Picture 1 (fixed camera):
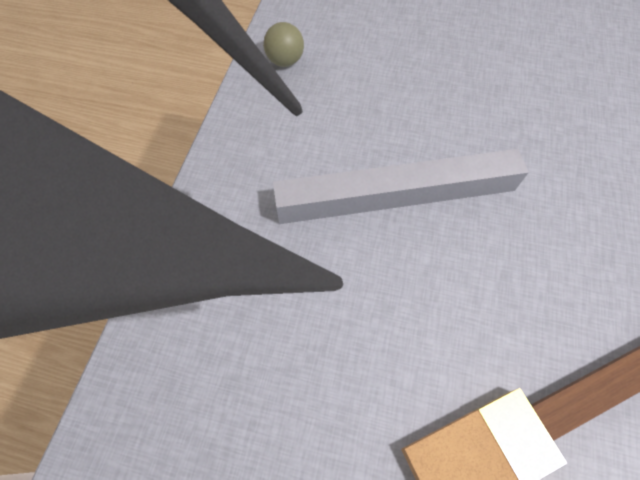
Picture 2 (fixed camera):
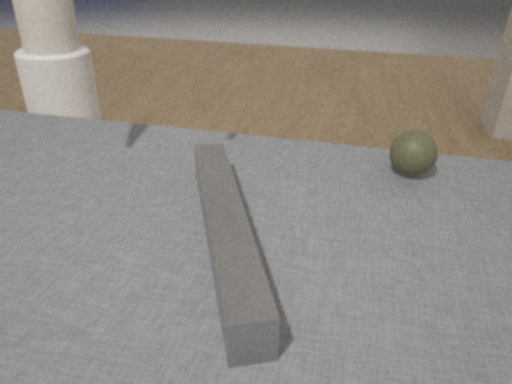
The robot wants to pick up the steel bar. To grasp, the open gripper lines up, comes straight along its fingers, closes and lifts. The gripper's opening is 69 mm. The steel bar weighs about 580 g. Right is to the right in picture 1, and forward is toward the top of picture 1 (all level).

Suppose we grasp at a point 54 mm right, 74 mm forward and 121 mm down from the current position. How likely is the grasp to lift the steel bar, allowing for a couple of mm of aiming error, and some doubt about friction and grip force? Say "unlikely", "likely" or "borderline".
likely
